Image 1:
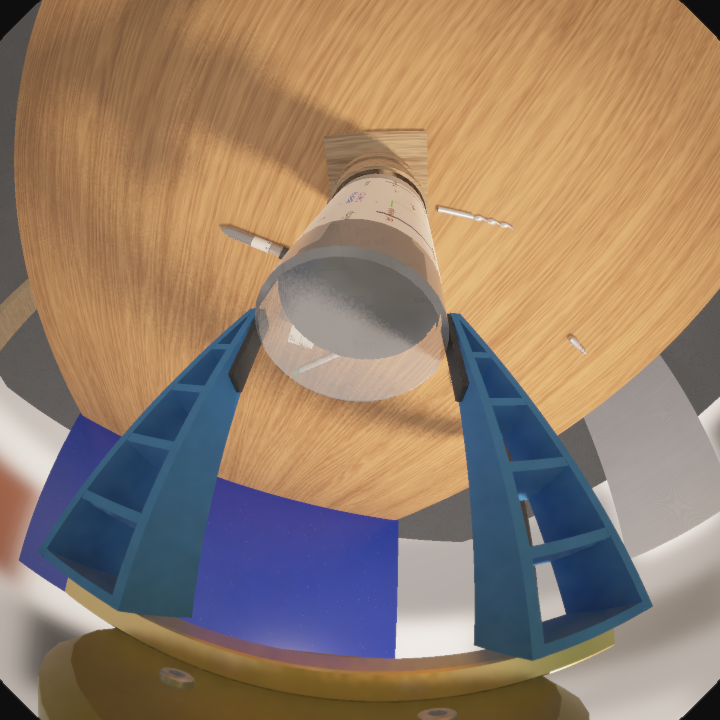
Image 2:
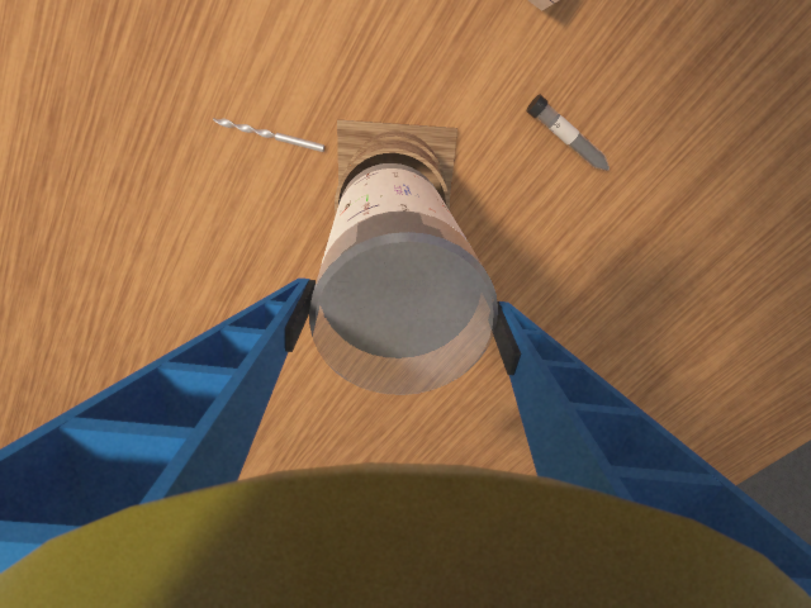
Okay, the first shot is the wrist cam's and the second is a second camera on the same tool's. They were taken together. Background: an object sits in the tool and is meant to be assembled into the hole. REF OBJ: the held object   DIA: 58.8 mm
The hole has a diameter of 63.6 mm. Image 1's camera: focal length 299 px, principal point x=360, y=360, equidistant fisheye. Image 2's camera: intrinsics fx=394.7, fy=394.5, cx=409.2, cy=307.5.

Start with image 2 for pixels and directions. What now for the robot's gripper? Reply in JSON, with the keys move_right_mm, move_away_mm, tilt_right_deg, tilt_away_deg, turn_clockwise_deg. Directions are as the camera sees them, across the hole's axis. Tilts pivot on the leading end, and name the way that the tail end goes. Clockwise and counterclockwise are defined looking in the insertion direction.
{"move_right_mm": 0.4, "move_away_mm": -1.2, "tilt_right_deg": -4, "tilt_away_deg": 0, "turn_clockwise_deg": 0}
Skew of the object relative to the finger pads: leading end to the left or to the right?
left
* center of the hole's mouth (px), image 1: x=377, y=216
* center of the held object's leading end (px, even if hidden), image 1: x=378, y=218
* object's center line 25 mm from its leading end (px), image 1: x=374, y=232
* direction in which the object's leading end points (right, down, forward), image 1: [0.13, -0.70, 0.71]
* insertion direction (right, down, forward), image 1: [0.05, -0.70, 0.71]
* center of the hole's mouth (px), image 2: x=392, y=210
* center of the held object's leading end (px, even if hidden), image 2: x=390, y=217
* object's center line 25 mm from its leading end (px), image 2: x=392, y=231
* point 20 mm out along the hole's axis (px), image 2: x=391, y=219
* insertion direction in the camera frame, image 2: [-0.01, -0.48, 0.88]
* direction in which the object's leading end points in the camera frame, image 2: [-0.08, -0.49, 0.87]
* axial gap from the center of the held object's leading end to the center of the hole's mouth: 10.2 mm
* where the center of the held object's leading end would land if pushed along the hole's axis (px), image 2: x=391, y=212
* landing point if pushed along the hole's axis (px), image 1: x=378, y=214
